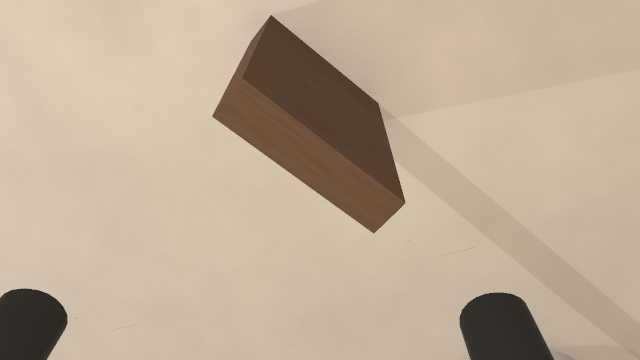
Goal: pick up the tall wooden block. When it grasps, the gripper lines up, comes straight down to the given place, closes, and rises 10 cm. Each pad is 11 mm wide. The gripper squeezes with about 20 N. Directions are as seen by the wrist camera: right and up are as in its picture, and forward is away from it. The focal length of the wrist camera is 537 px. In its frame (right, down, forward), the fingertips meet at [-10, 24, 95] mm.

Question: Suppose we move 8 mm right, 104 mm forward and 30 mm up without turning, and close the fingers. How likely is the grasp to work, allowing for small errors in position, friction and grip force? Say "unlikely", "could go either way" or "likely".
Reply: could go either way
